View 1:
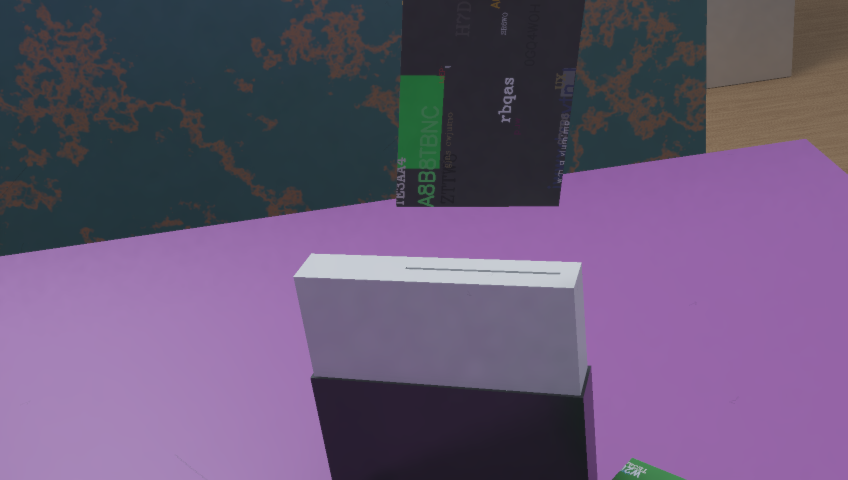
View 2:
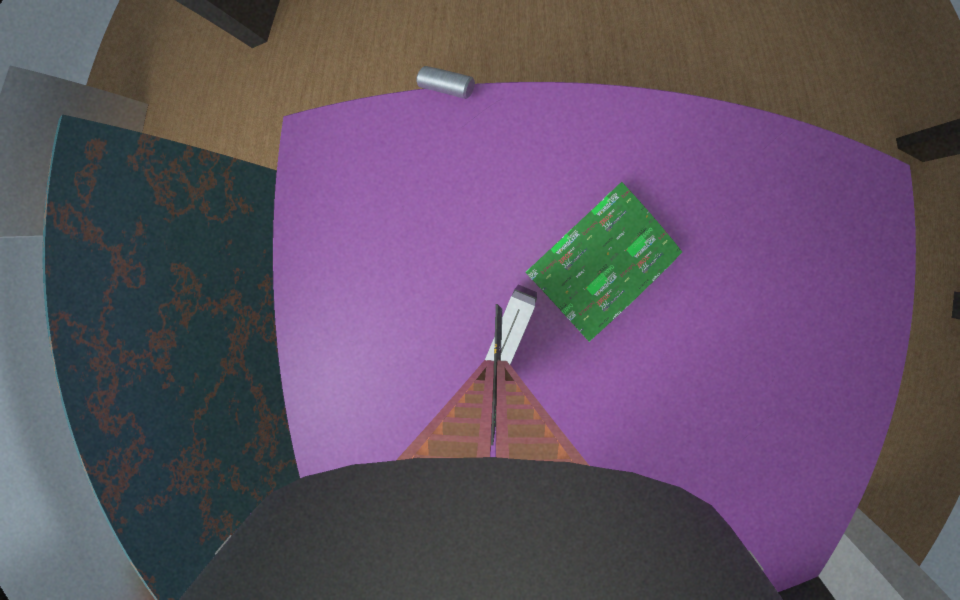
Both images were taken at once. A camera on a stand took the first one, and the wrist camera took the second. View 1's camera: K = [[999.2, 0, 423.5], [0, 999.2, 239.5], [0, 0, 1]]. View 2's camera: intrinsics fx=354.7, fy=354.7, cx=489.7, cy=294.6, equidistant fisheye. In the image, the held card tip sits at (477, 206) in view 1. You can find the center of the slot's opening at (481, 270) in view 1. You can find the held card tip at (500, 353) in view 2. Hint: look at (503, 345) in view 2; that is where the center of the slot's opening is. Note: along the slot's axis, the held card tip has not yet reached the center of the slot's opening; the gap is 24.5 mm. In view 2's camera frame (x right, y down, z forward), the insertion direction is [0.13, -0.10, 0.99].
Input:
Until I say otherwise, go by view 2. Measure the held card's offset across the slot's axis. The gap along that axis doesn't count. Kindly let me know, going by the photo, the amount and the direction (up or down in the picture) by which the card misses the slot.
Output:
Up, 1.3 mm
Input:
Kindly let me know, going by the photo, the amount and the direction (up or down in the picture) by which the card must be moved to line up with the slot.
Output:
Down, 1.3 mm
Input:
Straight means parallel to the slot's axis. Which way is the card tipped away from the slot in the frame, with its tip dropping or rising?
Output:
dropping
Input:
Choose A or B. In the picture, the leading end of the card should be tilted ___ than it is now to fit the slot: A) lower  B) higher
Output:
B
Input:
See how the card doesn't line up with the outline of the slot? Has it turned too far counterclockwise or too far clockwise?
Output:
counterclockwise
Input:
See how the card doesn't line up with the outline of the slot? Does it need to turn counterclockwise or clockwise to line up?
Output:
clockwise
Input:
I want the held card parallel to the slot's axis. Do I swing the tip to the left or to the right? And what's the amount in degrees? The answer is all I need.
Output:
Right, 4.3°
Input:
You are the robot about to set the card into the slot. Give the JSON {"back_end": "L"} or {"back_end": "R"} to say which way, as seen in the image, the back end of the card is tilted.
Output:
{"back_end": "R"}
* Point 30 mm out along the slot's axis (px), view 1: (472, 191)
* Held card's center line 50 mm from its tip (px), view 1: (489, 62)
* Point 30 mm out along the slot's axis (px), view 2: (498, 357)
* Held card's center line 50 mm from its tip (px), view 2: (497, 364)
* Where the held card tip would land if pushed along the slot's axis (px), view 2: (504, 344)
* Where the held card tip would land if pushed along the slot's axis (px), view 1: (484, 270)
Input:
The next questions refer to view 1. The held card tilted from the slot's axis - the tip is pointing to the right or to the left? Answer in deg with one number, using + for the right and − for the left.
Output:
-9.4
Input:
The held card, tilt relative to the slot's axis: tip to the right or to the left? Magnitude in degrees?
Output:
Left, 9.4°
